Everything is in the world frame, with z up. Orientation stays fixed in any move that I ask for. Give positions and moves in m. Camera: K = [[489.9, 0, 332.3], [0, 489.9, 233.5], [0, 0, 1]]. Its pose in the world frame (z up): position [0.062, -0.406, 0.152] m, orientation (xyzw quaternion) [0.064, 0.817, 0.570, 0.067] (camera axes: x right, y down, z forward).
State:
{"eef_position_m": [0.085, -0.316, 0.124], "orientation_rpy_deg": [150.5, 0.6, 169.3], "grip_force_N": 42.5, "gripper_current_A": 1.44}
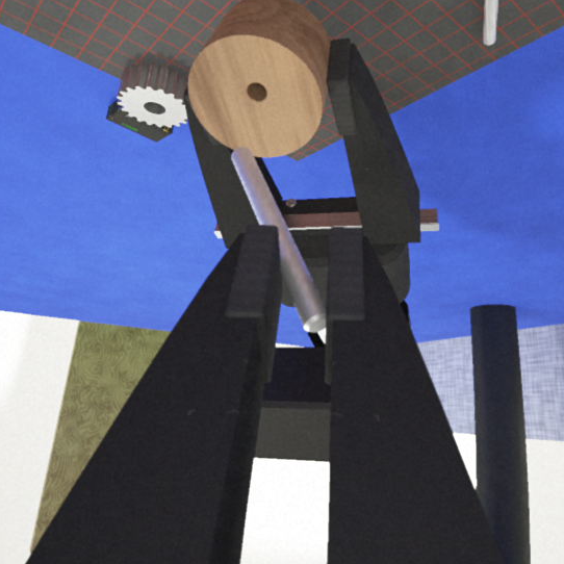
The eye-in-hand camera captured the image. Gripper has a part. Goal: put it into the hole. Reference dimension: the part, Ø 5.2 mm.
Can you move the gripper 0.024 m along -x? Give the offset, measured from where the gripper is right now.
[-0.024, 0.000, 0.000]

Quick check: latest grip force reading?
42.5 N
